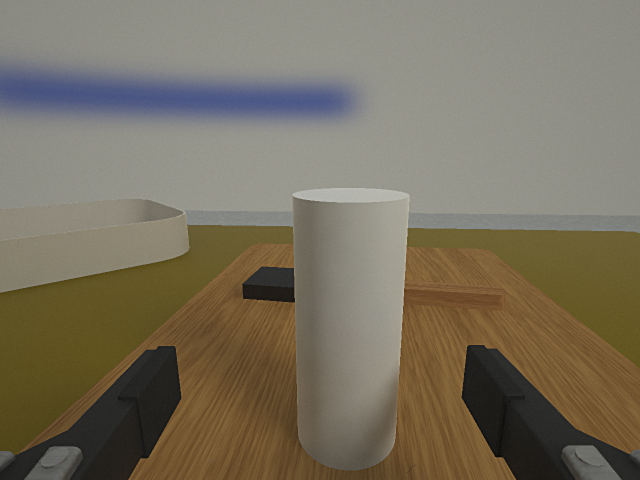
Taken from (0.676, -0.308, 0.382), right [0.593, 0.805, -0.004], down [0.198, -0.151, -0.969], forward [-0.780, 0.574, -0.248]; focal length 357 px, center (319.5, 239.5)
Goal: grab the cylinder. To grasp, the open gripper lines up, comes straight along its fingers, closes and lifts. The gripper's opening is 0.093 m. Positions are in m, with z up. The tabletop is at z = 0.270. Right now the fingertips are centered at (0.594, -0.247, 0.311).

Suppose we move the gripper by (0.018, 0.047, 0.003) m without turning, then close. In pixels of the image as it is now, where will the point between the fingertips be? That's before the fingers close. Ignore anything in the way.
(456, 342)

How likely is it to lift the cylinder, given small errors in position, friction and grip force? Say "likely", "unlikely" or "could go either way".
unlikely
